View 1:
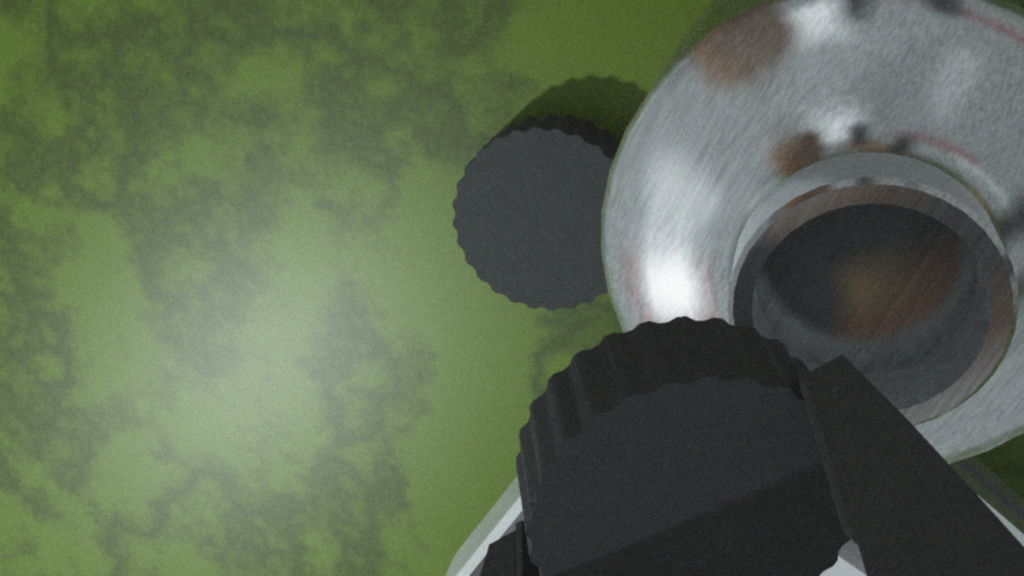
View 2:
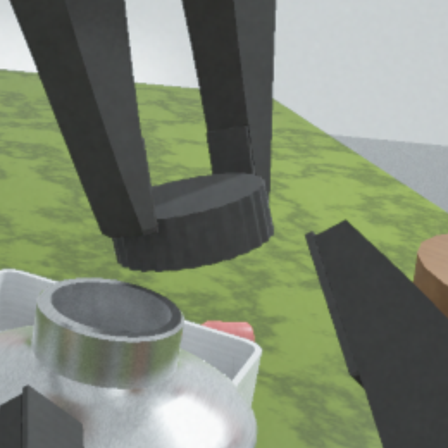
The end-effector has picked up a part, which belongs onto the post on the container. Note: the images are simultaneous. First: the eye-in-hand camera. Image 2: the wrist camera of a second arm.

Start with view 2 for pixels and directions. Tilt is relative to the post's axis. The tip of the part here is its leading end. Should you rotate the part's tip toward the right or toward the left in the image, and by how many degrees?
Toward the left, 20°

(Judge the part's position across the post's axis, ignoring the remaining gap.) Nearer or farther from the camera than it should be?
farther

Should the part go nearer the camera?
Yes

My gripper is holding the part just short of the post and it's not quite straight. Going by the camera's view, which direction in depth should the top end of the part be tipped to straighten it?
Toward the camera

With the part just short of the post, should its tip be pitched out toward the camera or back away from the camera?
Back away from the camera

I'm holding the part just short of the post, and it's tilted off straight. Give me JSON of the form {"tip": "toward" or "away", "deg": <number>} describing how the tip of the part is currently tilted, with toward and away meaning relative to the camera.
{"tip": "toward", "deg": 2}

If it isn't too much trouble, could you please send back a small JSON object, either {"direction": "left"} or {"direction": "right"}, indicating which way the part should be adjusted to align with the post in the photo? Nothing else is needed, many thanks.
{"direction": "left"}

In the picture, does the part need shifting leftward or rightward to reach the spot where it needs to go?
It needs shifting leftward.
